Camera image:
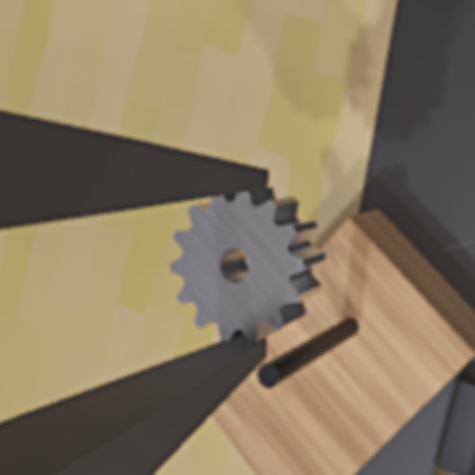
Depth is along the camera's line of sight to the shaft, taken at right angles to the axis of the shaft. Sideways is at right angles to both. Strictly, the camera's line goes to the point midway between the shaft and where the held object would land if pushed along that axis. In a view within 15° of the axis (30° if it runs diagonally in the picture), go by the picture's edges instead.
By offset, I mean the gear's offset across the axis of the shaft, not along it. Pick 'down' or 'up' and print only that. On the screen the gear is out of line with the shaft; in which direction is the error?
up

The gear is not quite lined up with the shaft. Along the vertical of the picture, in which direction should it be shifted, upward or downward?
Downward
